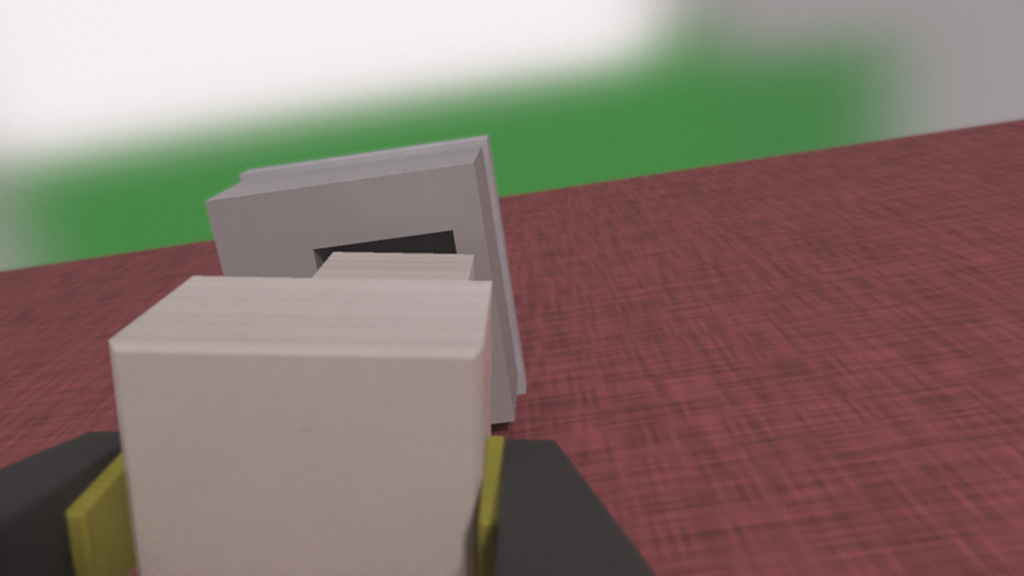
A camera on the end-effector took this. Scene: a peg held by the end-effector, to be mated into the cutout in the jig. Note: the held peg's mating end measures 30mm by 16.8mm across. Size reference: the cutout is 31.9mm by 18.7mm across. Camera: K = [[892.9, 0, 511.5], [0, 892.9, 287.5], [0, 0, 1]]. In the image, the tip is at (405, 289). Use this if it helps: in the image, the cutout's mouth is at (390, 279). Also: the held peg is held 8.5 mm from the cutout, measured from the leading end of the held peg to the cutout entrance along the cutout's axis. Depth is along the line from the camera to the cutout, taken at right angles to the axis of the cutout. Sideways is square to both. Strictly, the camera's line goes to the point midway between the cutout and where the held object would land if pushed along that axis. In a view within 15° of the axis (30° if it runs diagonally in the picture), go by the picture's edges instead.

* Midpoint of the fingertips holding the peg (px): (325, 477)
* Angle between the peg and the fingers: 0 deg
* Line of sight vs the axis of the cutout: 19 deg
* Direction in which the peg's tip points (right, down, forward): [0.01, -0.28, 0.96]
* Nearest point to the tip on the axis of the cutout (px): (383, 290)
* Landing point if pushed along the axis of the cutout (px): (410, 278)
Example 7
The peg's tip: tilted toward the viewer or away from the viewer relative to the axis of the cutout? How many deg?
1 deg away
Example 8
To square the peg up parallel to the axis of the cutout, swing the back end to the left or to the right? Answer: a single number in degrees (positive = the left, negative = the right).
1
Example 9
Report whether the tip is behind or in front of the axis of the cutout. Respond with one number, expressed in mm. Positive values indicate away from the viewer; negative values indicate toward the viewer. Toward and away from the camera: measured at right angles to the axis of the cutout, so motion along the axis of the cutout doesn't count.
-2.5
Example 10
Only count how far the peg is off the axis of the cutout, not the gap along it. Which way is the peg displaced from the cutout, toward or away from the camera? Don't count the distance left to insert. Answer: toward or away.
toward
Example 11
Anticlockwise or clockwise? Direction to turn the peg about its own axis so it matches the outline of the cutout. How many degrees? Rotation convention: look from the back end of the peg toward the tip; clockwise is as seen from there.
9 deg anticlockwise
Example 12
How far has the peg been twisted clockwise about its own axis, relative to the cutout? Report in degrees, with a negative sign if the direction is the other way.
9
